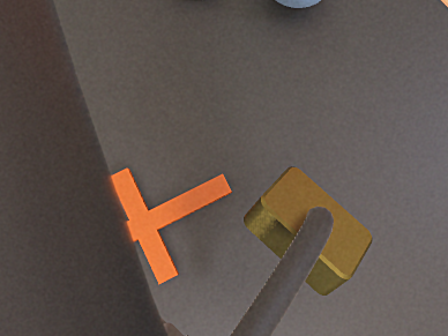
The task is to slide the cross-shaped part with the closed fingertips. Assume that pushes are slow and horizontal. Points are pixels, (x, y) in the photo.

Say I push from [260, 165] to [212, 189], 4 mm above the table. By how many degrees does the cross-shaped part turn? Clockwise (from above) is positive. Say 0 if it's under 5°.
0
